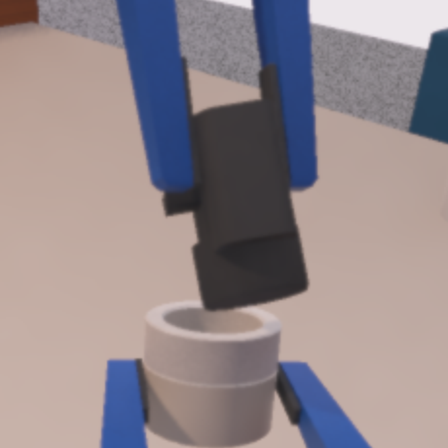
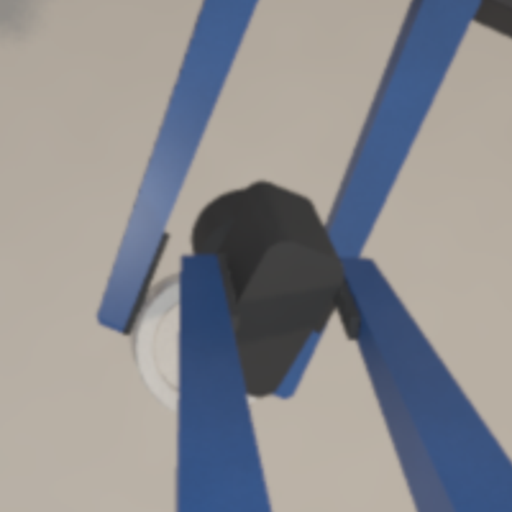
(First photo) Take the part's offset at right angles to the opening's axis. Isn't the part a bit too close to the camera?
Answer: Yes
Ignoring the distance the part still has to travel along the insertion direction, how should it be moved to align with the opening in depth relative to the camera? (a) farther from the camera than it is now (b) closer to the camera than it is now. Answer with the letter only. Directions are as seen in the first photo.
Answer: a
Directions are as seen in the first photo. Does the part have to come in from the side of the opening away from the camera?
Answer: No
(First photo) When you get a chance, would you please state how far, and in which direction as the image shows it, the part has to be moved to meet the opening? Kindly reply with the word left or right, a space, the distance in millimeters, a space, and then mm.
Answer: left 8.1 mm
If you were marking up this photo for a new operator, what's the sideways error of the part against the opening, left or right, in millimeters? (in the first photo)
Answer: Right, 8.1 mm
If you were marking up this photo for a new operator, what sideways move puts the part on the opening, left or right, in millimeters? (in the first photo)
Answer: Left, 8.1 mm
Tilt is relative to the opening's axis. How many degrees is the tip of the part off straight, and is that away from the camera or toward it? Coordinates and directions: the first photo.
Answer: 22°, toward the camera
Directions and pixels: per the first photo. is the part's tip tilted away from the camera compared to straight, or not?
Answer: no
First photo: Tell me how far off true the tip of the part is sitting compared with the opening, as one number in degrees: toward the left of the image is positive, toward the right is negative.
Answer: -15°
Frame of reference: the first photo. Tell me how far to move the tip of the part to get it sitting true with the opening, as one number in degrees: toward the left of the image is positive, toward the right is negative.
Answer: 15°
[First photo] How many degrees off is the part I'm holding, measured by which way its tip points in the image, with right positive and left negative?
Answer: 15°
